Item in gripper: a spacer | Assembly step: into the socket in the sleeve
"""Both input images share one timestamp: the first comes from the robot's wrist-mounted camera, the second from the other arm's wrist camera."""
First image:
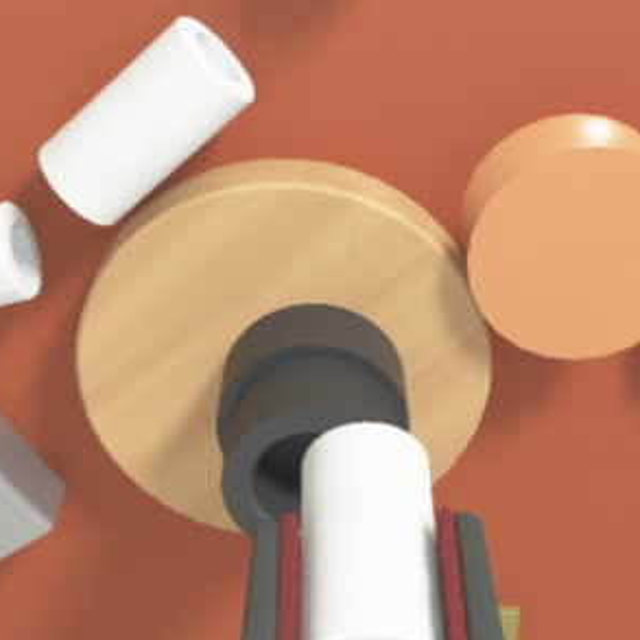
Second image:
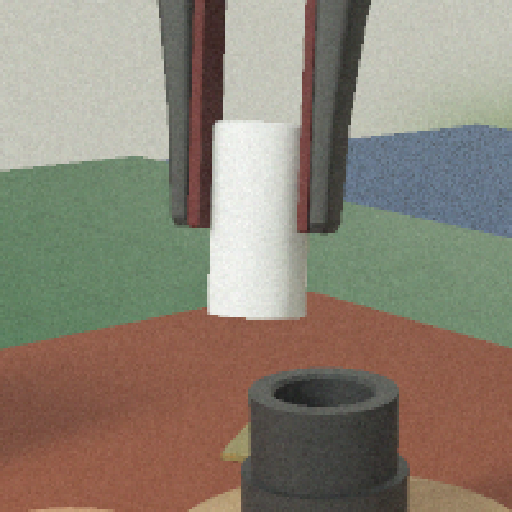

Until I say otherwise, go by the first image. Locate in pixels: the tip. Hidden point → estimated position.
[365, 467]
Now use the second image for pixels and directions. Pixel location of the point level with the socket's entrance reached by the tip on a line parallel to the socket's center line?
[259, 416]
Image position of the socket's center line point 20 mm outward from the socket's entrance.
[323, 284]
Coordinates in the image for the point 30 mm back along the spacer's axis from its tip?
[263, 136]
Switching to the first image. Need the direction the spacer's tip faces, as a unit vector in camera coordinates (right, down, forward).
[0.00, -0.63, 0.78]
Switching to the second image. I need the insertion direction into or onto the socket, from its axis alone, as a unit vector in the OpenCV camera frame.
[0.00, 0.95, 0.33]
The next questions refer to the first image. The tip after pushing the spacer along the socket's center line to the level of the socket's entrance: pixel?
[361, 392]
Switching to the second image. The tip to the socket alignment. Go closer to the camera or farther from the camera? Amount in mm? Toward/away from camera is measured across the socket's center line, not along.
Farther, 14 mm
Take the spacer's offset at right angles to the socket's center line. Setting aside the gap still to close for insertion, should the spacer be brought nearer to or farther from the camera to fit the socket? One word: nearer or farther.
farther
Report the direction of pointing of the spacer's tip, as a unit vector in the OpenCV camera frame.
[-0.05, 0.99, 0.15]
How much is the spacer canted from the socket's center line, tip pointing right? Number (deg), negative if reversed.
-3
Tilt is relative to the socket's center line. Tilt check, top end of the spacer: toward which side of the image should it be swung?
Left
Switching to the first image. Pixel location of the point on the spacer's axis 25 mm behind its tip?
[371, 626]
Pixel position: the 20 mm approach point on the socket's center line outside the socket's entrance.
[311, 574]
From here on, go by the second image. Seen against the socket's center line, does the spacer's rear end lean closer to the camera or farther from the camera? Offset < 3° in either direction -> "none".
Farther
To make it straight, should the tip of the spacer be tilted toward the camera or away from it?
The tip should be tilted 10° away from the camera.
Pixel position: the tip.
[256, 314]
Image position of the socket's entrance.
[324, 389]
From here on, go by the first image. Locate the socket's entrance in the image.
[312, 486]
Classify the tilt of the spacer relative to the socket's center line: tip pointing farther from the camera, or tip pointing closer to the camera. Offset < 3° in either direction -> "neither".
Closer
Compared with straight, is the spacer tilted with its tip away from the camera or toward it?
It's tilted with its tip toward the camera.
